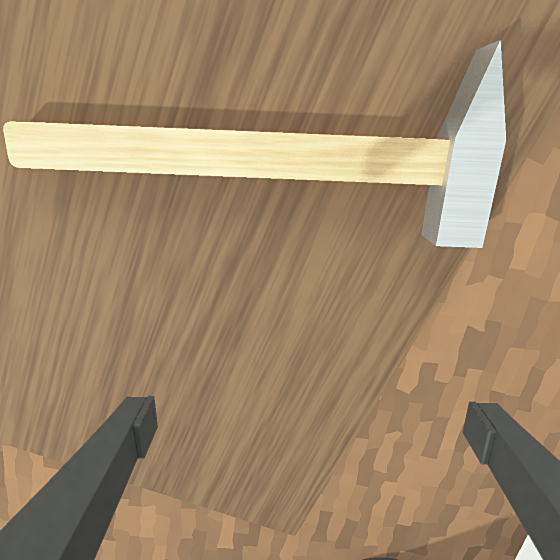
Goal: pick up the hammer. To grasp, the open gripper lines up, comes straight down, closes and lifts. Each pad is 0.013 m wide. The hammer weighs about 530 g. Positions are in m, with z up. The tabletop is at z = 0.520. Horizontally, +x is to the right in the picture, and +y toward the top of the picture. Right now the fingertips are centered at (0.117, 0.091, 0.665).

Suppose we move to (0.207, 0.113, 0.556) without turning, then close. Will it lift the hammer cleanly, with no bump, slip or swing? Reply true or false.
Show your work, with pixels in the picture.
Open fingertips: (371, 252) and (553, 255)
Their height above the table: 0.036 m
Way in: clear.
Between the pads: nothing. They close 0.009 m short of it.
Answer: false

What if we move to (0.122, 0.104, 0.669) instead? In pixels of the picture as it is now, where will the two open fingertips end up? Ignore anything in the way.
(164, 386) and (494, 392)

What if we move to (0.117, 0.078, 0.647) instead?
(174, 408) and (439, 413)

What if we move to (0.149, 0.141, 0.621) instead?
(259, 231) and (521, 235)

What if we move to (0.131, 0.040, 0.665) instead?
(210, 524) and (482, 529)
